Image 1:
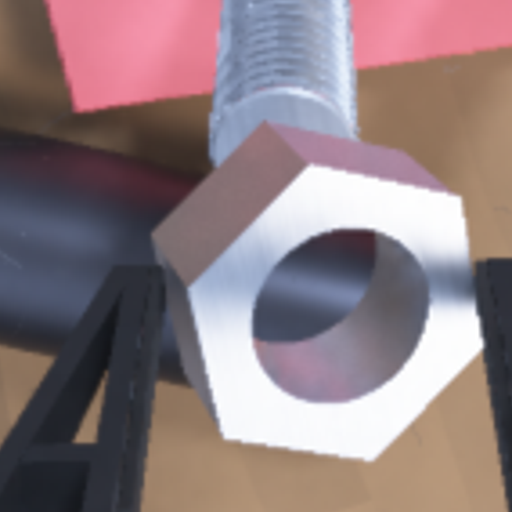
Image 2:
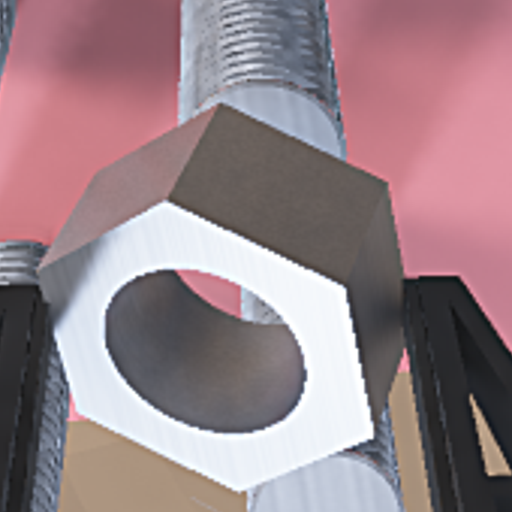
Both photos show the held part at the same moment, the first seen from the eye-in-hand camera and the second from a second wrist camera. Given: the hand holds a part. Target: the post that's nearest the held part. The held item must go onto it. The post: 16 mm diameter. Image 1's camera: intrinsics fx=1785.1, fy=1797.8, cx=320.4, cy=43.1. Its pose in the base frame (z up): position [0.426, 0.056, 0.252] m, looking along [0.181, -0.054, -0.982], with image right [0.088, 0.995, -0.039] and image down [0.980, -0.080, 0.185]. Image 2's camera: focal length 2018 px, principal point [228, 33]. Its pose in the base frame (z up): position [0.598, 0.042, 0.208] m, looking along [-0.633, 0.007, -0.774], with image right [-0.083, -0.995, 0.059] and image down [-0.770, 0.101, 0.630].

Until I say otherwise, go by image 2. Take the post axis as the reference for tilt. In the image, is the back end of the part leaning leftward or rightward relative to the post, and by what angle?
Leftward, 19°

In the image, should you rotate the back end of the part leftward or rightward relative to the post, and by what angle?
Rightward, 19°

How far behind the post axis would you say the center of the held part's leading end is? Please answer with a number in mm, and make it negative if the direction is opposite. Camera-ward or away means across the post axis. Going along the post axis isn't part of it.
-0.8

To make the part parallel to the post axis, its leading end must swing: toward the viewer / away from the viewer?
away

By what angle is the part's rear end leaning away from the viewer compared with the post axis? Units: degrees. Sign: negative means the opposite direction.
11

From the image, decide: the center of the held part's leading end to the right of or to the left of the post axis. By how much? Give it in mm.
1.0 mm left

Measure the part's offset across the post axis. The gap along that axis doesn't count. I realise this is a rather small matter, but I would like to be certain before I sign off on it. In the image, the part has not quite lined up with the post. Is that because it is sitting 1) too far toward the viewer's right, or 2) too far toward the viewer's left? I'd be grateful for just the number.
2
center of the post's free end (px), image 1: [283, 153]
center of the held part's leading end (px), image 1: [293, 260]
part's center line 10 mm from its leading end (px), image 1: [328, 301]
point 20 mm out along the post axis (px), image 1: [282, 264]
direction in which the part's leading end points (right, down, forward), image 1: [-0.33, -0.25, 0.91]
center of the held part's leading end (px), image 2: [255, 246]
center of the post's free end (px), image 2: [262, 158]
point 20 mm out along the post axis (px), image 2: [268, 262]
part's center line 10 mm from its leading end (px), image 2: [218, 323]
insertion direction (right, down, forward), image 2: [-0.01, -0.38, 0.93]
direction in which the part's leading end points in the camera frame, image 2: [0.31, -0.53, 0.79]
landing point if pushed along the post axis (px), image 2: [250, 151]
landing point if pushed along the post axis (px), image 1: [294, 159]

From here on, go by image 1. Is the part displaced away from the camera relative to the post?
Yes

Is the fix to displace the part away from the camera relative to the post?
No
